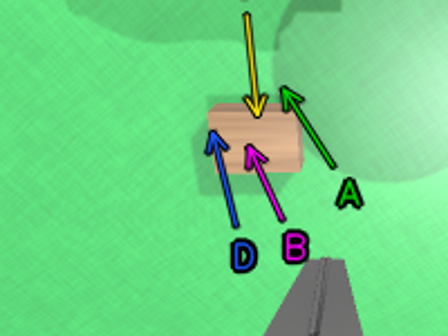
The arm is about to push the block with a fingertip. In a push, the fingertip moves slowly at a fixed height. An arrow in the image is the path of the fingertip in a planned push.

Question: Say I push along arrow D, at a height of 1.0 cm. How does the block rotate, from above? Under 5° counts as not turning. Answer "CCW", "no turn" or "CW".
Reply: CW
